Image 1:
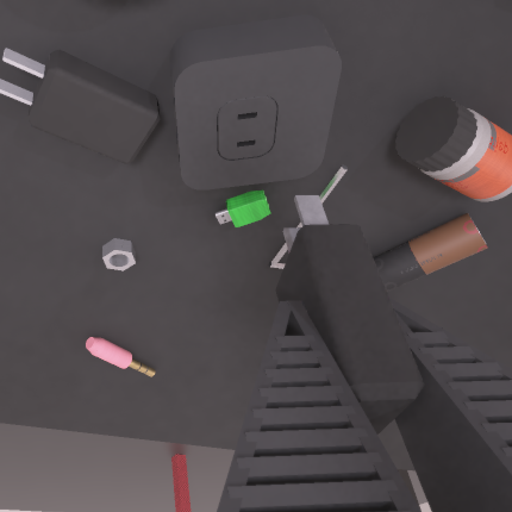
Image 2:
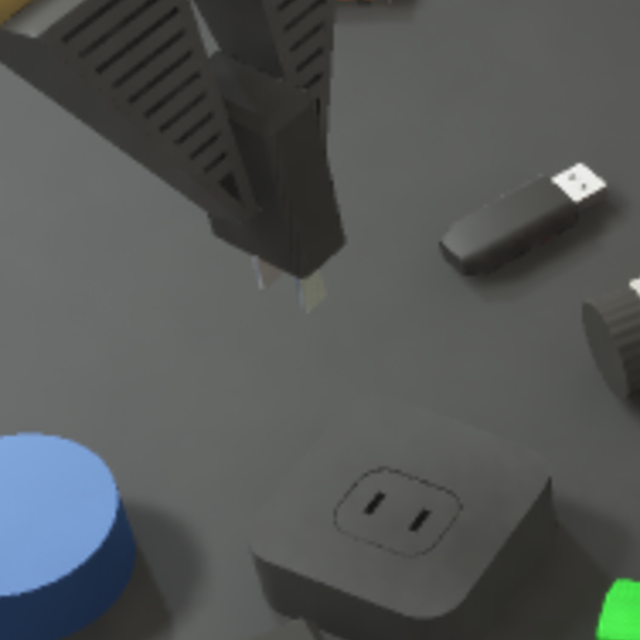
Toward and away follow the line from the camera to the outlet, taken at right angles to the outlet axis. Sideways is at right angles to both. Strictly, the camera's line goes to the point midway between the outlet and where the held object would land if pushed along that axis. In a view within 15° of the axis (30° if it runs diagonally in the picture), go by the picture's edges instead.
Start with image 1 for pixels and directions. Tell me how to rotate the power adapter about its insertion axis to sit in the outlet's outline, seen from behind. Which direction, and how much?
Counterclockwise, 8 degrees
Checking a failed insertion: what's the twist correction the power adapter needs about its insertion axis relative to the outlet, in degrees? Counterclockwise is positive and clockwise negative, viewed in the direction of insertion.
8°
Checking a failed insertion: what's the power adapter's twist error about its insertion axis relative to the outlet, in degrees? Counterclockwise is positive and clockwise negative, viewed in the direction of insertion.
-8°
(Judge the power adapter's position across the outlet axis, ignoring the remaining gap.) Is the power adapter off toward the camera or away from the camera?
toward the camera
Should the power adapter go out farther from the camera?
Yes
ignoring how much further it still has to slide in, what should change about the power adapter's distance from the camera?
make it farther
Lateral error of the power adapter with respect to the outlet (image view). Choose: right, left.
Right
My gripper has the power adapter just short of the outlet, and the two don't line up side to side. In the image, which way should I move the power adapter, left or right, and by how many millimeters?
Left, 8.6 mm
